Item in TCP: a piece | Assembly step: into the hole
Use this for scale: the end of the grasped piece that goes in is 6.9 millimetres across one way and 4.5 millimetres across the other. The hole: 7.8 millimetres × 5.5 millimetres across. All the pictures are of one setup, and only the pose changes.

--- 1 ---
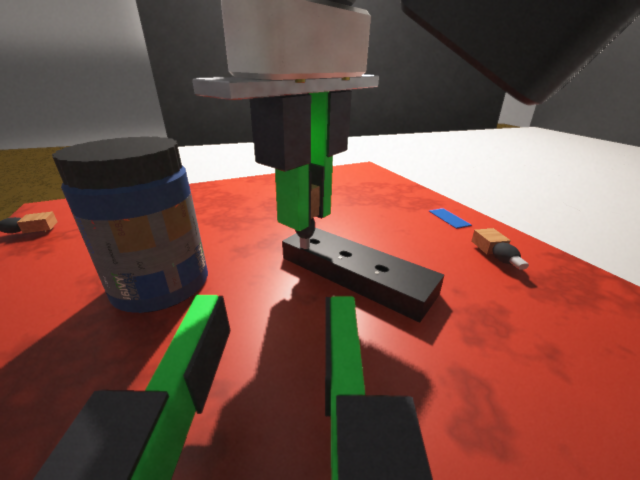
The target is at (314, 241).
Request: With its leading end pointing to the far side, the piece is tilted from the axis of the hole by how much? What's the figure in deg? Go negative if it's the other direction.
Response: -1
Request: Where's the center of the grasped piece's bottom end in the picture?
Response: (304, 246)
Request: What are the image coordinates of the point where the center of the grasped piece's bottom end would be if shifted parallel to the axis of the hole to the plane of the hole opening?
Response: (304, 247)
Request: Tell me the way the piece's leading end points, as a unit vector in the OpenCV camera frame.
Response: [-0.01, 0.88, 0.47]

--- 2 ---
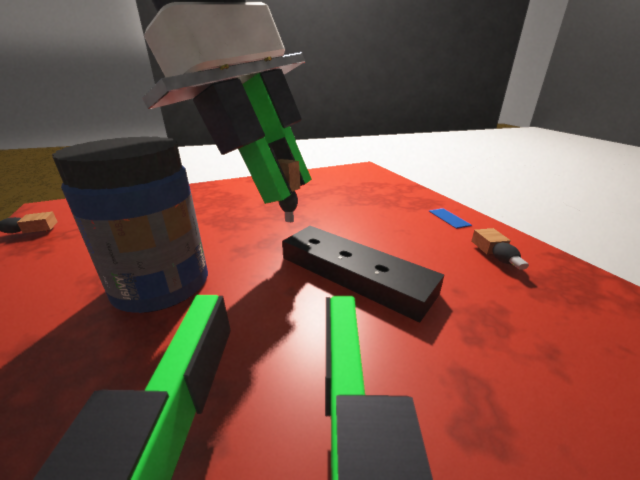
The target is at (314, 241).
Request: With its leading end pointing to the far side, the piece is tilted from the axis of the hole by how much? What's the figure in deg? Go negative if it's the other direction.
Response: -4
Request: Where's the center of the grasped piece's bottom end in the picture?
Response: (289, 221)
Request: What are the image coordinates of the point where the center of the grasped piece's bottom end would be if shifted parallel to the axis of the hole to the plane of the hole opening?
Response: (290, 232)
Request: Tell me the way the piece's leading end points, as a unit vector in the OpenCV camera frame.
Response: [0.03, 0.91, 0.41]

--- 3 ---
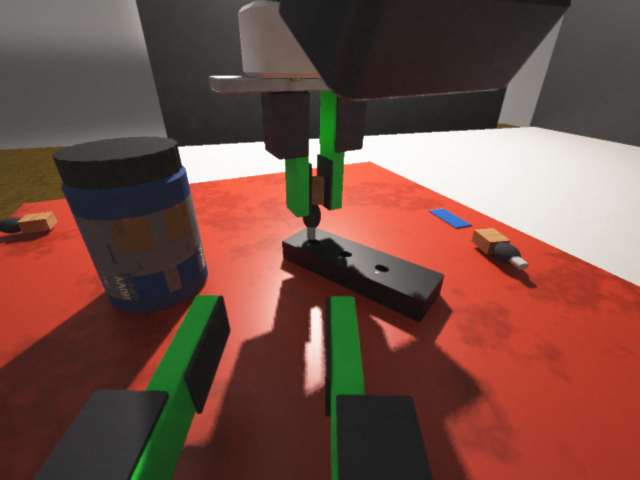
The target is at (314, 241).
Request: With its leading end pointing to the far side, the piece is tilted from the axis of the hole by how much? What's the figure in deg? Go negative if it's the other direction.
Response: -18
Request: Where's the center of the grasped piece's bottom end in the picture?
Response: (311, 238)
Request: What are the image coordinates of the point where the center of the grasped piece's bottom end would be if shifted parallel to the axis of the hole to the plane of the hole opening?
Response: (311, 240)
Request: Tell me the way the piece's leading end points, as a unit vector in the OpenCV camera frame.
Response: [-0.02, 0.98, 0.17]

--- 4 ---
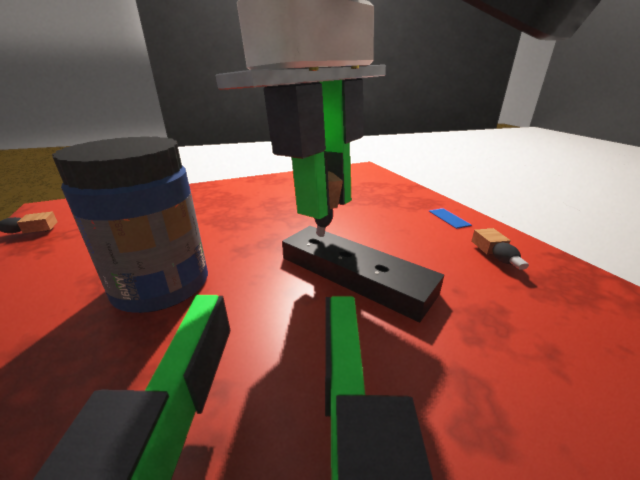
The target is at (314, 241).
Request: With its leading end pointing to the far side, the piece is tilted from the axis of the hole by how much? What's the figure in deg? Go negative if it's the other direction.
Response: 3
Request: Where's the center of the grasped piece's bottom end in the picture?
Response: (320, 234)
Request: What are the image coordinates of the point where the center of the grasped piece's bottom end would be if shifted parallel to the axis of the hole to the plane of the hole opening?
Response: (320, 240)
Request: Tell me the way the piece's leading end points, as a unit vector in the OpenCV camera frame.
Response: [-0.13, 0.84, 0.52]
